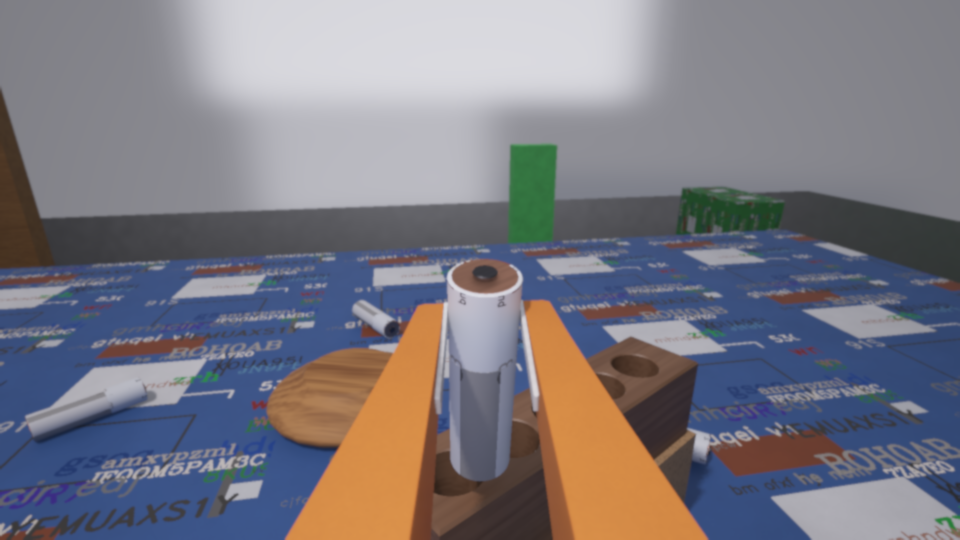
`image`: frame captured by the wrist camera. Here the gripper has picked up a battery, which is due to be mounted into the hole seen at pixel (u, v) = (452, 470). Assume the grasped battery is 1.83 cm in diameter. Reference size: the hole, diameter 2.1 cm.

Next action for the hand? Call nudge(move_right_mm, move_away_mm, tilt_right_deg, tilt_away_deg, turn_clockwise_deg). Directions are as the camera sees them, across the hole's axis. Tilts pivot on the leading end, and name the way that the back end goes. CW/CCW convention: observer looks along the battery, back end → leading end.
nudge(-8.8, 4.5, -1, 11, 0)
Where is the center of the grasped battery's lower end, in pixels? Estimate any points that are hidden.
(479, 456)
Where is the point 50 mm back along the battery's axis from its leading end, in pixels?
(483, 325)
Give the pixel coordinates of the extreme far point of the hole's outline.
(453, 449)
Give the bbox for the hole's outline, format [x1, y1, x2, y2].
[420, 449, 484, 494]
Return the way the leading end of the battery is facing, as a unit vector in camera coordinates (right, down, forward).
[-0.02, 0.86, 0.50]
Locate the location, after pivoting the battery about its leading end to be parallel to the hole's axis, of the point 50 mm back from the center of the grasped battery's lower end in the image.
(479, 308)
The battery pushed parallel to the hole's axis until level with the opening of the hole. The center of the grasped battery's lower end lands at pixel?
(479, 480)
